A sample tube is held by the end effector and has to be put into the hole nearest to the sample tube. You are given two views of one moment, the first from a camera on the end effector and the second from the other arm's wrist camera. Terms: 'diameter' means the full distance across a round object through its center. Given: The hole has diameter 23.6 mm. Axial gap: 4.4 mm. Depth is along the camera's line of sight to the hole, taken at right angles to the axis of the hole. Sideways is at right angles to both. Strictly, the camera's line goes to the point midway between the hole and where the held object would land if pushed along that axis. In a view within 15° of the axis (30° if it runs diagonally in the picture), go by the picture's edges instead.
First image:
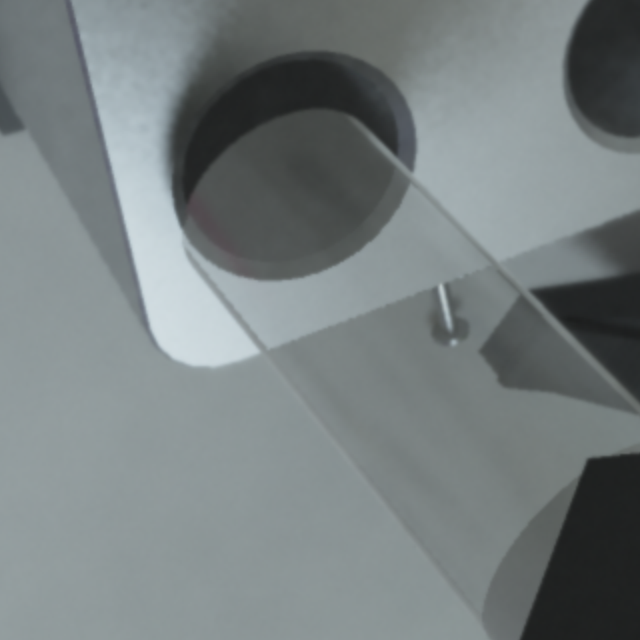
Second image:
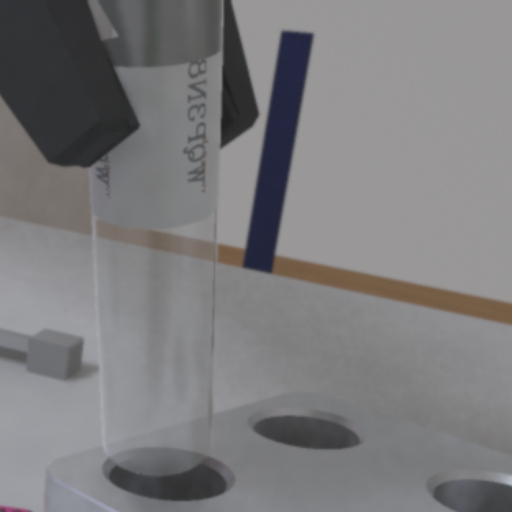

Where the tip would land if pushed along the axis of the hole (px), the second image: [155, 465]
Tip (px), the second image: [157, 445]
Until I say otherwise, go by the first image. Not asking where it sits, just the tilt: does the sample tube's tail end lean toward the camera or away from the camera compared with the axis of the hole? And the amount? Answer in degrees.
16° away
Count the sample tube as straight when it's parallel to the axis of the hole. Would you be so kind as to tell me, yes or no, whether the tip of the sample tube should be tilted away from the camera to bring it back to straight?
Yes
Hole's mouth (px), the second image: [168, 472]
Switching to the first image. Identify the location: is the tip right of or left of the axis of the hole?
Left
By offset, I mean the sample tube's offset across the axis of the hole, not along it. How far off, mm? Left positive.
3.3 mm
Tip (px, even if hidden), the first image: [279, 194]
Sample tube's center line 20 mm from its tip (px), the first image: [383, 311]
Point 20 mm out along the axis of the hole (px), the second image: [175, 377]
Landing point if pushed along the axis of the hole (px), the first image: [264, 177]
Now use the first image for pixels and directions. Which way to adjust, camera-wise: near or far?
Far.
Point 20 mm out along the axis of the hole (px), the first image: [374, 251]
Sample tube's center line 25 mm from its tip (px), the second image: [155, 339]
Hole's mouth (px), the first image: [299, 168]
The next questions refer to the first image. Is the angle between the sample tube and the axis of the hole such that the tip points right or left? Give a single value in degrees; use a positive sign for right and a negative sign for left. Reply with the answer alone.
-1
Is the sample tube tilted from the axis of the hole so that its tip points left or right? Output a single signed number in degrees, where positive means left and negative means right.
+1
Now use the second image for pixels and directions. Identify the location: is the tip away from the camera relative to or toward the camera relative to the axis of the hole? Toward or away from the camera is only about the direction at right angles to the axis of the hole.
Away
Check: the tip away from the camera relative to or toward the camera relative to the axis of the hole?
Away
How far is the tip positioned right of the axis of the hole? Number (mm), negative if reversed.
-2.6
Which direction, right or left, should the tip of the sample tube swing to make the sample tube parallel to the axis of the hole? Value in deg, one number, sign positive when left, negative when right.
+4
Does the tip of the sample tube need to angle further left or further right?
Further left
